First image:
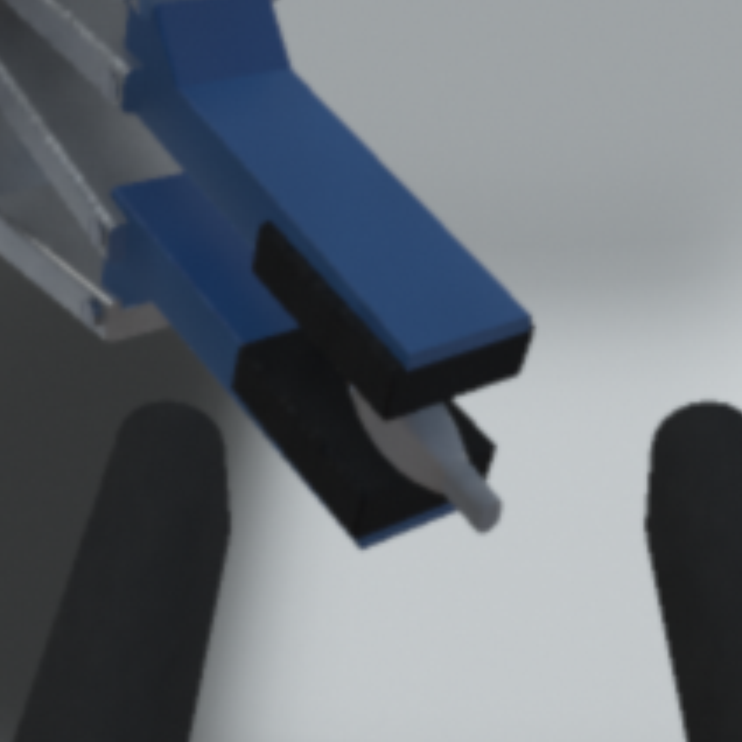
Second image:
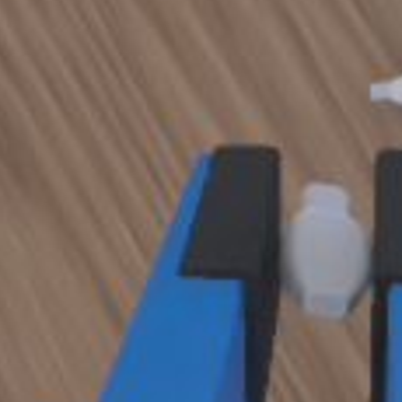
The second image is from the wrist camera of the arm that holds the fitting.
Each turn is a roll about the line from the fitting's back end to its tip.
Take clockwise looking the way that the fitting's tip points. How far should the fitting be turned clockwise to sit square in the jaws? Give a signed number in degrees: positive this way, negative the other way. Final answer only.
-11
